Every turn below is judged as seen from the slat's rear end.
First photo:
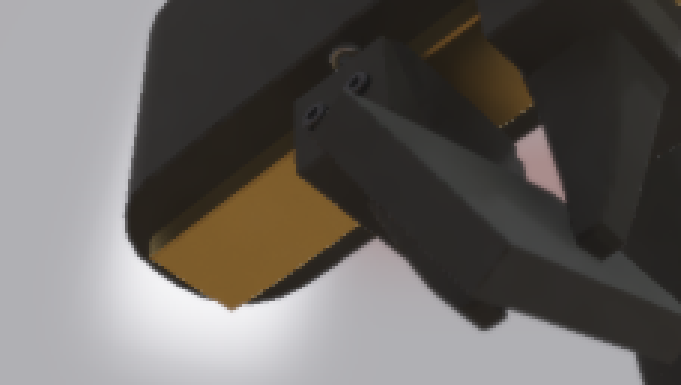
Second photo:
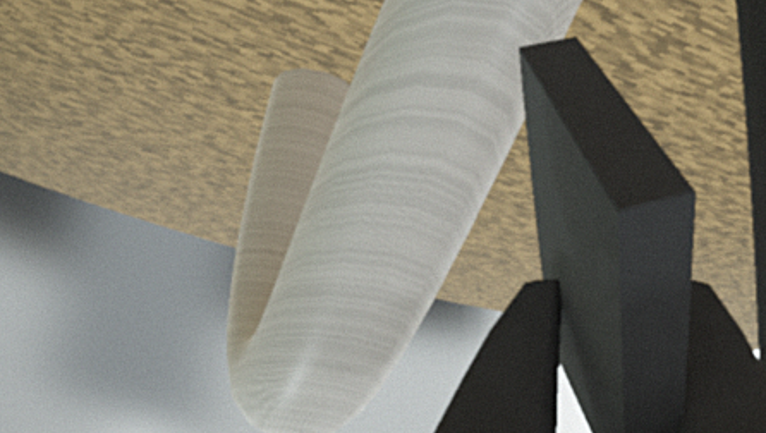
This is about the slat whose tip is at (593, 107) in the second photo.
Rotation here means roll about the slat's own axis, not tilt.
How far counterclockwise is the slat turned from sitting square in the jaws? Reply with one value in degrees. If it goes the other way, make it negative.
-23

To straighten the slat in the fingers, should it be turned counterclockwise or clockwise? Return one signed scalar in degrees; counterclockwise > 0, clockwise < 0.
23
